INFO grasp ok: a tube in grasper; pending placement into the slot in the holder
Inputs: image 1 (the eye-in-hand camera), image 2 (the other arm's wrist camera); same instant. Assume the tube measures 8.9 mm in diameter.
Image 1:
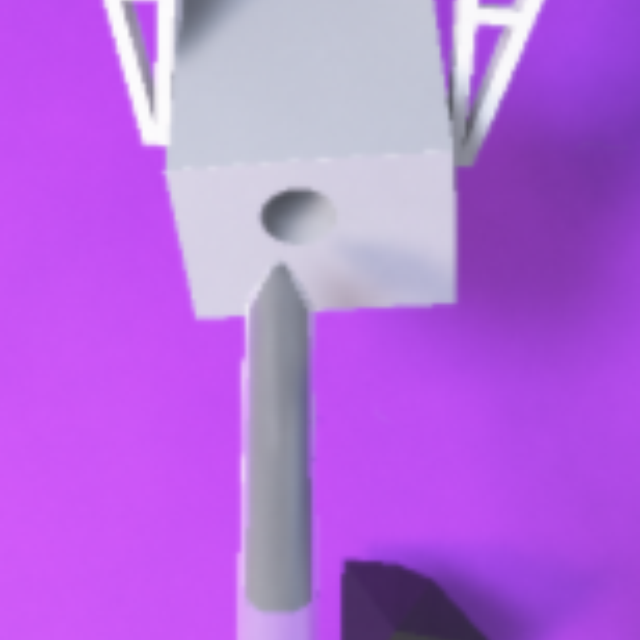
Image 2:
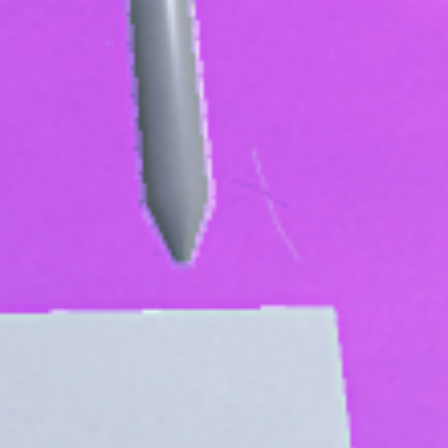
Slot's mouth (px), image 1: [298, 217]
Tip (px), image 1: [279, 264]
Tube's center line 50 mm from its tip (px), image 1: [278, 575]
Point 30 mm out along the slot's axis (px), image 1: [300, 378]
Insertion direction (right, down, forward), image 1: [0.01, -0.85, 0.52]
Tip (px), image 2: [182, 266]
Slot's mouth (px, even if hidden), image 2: [165, 344]
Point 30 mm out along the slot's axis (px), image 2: [147, 115]
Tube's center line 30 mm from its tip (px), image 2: [163, 49]
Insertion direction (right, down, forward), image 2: [0.07, 0.96, -0.28]
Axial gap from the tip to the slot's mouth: 10 mm
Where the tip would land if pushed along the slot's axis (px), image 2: [189, 343]
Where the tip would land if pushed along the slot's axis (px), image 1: [279, 217]
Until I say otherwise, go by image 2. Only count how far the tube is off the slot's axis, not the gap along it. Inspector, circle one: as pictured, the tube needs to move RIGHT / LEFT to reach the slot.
Left
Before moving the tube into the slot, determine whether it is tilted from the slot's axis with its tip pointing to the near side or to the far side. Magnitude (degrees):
0.0°
